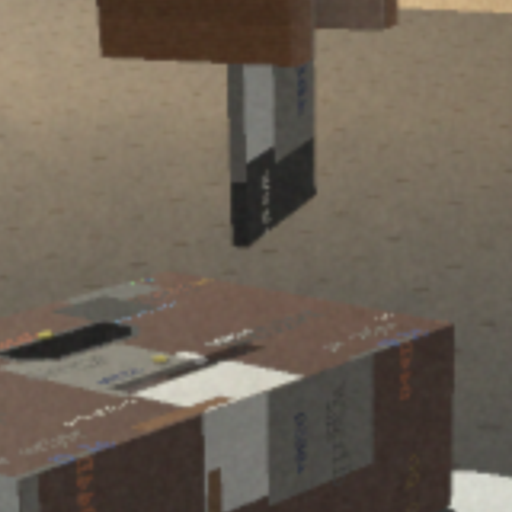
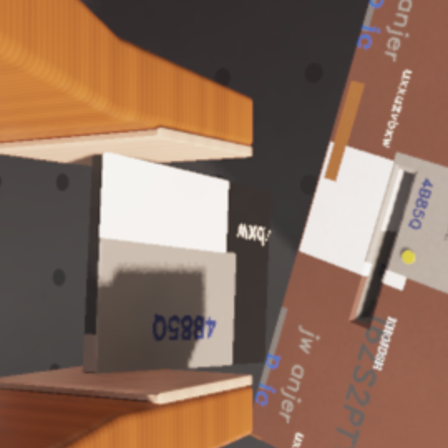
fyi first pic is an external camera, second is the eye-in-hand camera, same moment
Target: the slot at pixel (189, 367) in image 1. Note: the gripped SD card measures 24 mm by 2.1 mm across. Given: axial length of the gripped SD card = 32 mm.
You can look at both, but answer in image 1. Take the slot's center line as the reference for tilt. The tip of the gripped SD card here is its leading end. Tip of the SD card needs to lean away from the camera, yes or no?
No
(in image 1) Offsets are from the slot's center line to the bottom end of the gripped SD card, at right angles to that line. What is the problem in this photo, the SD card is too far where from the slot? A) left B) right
B
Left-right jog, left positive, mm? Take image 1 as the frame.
11.0 mm
